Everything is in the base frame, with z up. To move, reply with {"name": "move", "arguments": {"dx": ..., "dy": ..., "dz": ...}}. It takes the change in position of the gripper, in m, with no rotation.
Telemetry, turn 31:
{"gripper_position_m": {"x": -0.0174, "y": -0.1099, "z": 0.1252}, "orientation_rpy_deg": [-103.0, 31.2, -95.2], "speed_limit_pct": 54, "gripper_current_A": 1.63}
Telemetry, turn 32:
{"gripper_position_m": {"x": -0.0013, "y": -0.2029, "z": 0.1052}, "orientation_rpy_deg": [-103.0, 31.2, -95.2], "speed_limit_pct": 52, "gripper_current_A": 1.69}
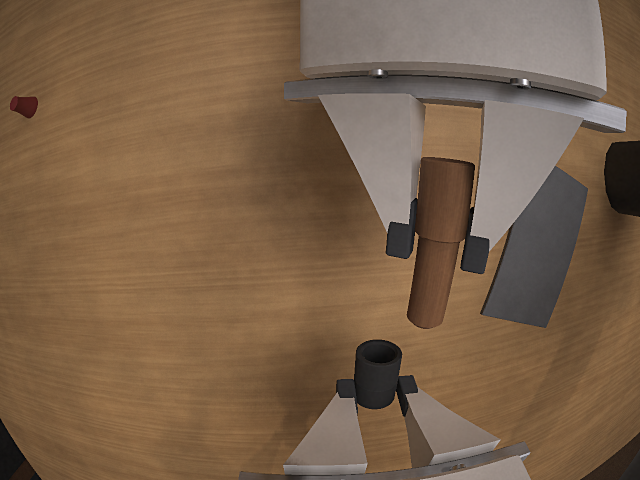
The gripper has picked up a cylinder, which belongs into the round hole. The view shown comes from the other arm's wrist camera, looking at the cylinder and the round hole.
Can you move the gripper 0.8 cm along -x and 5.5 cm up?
{"name": "move", "arguments": {"dx": -0.0080, "dy": 0.0000, "dz": 0.0550}}
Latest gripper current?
1.69 A
